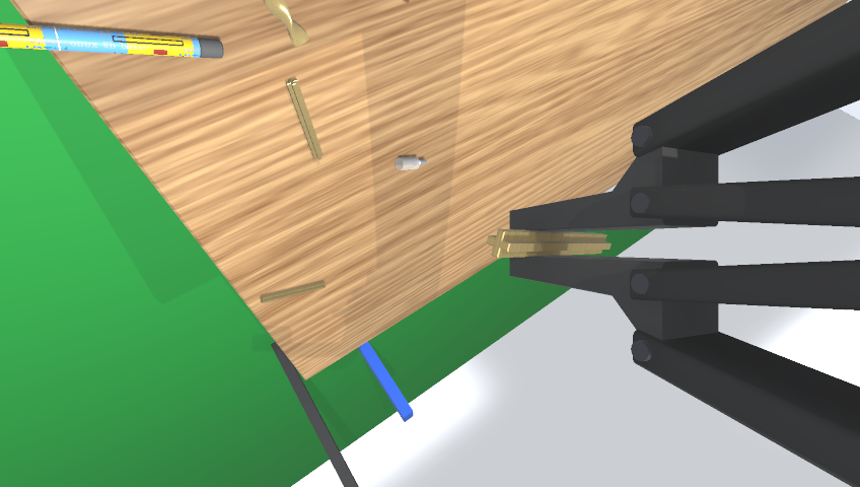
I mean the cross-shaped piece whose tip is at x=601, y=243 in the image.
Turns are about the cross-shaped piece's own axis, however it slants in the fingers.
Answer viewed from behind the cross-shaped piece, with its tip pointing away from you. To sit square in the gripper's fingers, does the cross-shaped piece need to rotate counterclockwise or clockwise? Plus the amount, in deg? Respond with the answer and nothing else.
counterclockwise, 18 degrees
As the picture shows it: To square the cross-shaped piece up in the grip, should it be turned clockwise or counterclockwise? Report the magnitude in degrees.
counterclockwise, 18 degrees
